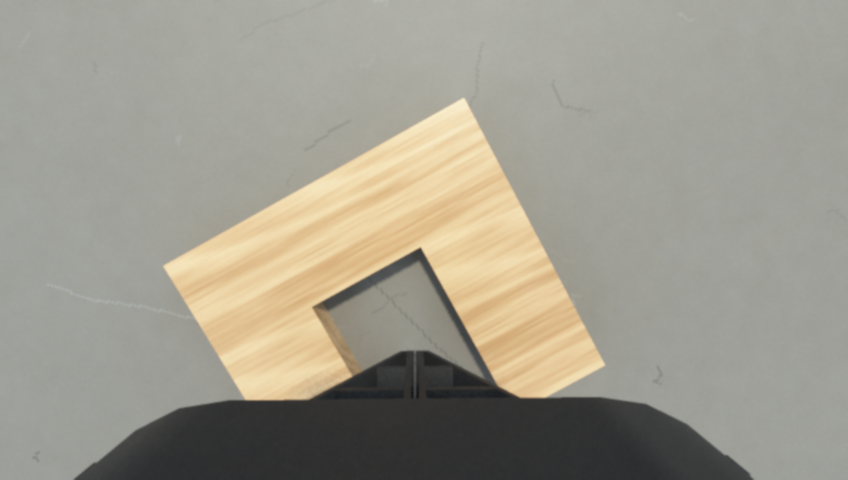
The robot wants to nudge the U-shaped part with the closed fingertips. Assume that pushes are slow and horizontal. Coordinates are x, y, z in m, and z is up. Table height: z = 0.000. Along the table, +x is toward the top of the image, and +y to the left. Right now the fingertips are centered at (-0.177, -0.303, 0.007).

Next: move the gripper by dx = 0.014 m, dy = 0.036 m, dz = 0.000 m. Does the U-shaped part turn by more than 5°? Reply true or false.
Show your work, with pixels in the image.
The push goes from (415, 367) to (288, 321).
In the image, it goes mostly left.
The center of mass is at (381, 297).
The push's line passes below the center of mass.
Pushing left, below the center of mass, turns it clockwise.
Answer: true

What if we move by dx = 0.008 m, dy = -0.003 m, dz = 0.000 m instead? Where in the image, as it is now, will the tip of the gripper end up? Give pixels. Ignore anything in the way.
(426, 341)
